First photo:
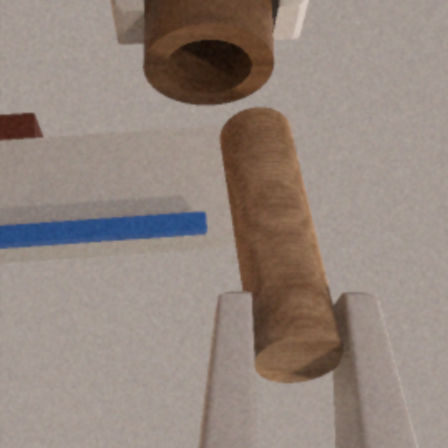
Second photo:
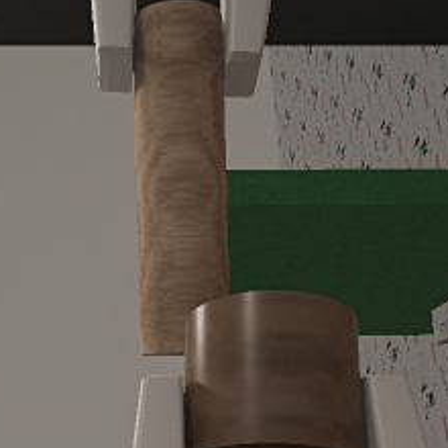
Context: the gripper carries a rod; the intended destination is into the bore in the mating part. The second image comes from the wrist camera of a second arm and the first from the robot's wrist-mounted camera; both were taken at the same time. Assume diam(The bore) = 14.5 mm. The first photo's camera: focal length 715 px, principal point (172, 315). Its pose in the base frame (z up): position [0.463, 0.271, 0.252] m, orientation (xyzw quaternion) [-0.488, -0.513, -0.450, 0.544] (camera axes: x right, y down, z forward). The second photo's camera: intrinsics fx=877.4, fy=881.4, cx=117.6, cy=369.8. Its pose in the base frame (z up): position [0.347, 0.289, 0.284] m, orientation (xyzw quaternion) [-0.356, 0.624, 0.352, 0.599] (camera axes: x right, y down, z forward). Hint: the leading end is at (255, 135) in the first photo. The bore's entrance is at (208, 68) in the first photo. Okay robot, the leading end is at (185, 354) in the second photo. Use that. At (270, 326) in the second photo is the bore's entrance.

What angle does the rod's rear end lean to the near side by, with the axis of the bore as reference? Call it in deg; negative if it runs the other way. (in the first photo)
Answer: 18
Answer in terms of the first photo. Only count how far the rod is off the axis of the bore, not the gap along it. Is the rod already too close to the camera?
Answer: No
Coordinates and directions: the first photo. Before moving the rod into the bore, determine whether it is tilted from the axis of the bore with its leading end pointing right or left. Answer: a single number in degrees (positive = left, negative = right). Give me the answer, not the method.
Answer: 6
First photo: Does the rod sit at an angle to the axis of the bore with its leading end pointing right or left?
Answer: Left
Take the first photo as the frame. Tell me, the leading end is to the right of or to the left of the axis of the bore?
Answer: Right
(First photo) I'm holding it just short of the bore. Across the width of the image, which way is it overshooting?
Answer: To the right.
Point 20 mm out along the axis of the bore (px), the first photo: (209, 176)
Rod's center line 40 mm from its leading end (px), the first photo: (288, 306)
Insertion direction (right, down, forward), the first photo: [0.00, -0.96, 0.29]
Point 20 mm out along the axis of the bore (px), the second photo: (268, 190)
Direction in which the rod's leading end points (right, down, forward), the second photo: [0.02, 1.00, -0.02]
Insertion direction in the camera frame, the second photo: [-0.05, 0.94, -0.34]
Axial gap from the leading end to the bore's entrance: 2.3 mm
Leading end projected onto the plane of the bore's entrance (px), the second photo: (185, 368)
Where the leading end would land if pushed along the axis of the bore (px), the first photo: (254, 125)
